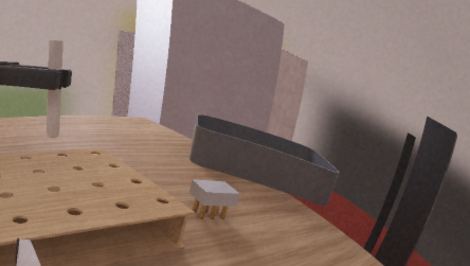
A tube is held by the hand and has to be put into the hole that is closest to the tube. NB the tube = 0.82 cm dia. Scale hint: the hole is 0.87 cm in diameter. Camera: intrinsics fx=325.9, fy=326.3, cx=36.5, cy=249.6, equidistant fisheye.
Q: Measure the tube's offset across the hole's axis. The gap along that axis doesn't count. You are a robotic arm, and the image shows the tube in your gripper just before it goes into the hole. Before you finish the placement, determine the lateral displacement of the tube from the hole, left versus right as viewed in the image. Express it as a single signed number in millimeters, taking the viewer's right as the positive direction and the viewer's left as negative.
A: -3 mm
